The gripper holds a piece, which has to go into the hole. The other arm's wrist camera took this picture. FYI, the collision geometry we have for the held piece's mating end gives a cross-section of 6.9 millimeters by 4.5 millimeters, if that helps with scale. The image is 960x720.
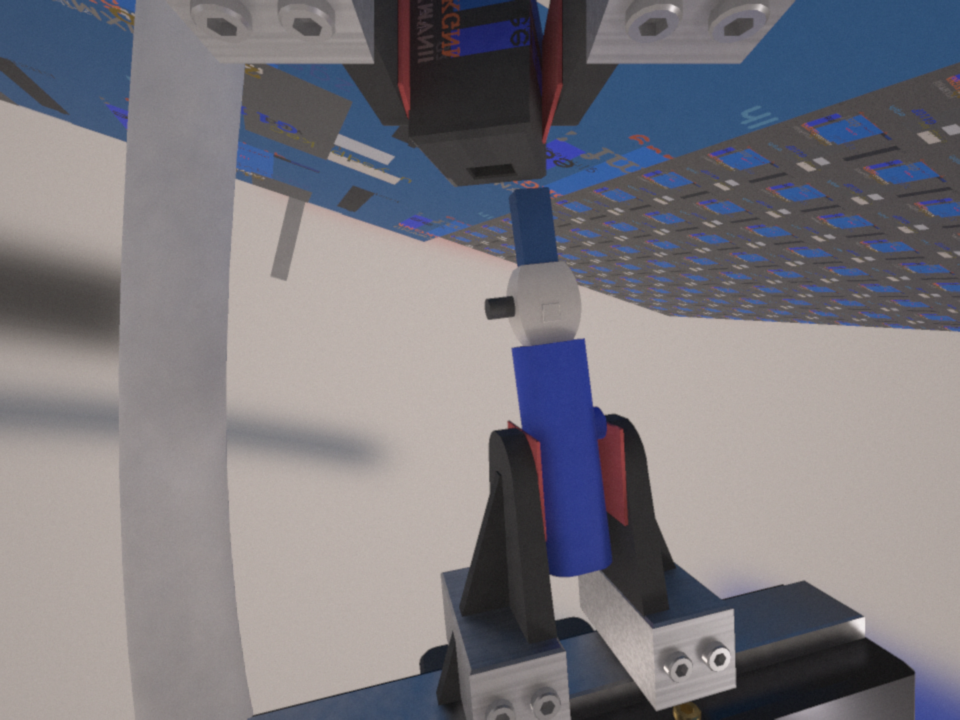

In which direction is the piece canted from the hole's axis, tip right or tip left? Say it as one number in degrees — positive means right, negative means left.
-7

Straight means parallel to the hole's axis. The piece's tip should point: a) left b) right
b

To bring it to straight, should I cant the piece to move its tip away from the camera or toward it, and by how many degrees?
Tip away from the camera, 2°

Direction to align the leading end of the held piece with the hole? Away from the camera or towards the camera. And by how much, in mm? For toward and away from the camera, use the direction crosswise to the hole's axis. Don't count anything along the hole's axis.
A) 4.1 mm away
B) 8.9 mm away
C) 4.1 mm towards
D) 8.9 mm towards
C

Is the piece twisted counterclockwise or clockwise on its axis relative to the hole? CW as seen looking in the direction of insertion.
clockwise

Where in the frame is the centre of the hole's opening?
(492, 171)

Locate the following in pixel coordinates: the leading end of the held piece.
(528, 191)

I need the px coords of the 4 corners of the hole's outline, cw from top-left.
(468, 168), (510, 164), (515, 175), (475, 178)

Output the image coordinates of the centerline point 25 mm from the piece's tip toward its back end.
(544, 319)

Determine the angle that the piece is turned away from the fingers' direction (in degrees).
4 degrees

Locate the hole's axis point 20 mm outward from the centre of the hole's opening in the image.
(492, 279)

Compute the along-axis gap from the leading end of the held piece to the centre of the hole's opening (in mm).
2.5 mm

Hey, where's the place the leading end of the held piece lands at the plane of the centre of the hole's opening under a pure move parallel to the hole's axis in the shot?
(528, 178)

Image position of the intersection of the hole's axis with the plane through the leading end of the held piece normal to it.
(492, 185)

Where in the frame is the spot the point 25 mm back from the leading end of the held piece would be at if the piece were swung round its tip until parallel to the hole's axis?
(528, 320)
